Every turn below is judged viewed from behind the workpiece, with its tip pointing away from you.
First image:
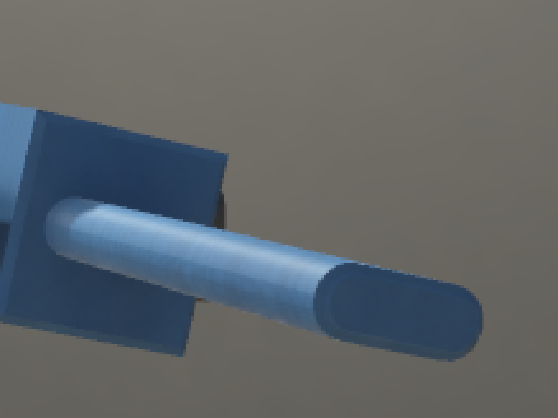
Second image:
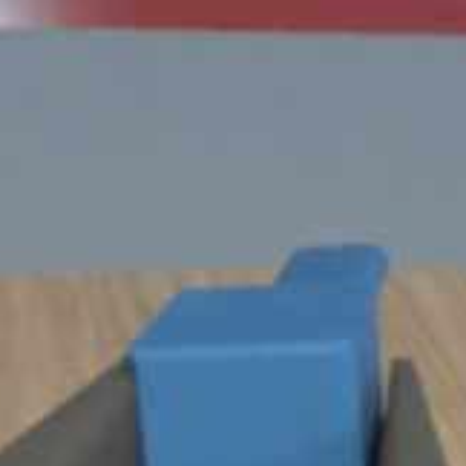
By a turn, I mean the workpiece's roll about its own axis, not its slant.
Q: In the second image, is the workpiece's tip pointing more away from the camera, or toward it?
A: Away

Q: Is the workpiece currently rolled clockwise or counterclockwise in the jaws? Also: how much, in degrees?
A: Counterclockwise, 9.0°
